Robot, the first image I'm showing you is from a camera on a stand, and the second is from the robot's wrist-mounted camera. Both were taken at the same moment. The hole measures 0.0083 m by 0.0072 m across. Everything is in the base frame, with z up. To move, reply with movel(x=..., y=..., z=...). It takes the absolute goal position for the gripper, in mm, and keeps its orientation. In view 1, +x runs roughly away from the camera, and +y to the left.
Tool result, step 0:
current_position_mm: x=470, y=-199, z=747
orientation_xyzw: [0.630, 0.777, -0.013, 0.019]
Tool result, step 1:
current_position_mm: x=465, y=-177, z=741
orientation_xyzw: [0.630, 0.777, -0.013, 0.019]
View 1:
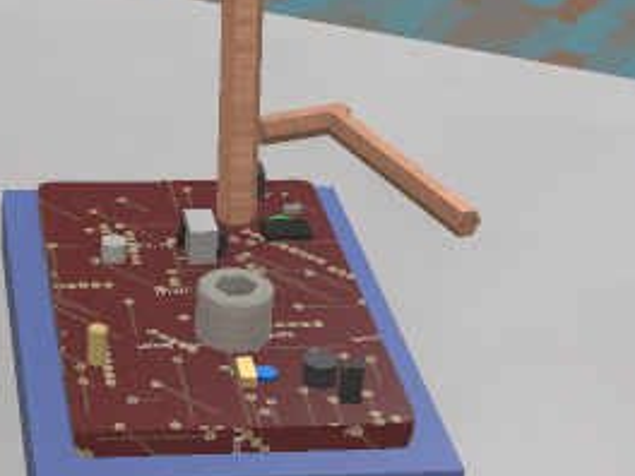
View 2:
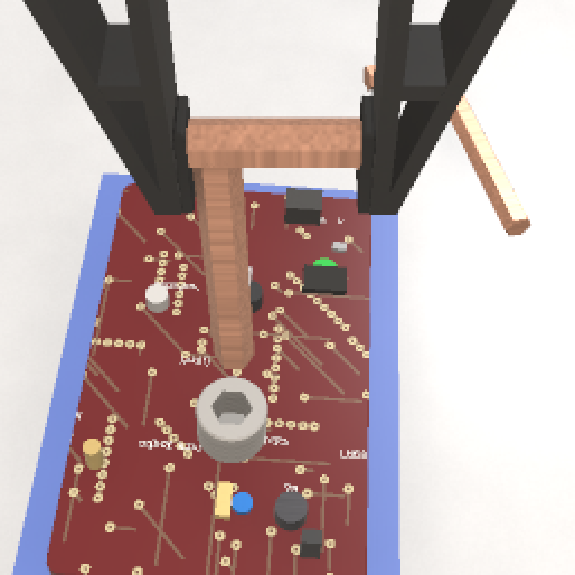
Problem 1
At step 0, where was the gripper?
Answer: x=470, y=-199, z=747
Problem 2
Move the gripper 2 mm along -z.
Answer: movel(x=465, y=-177, z=739)
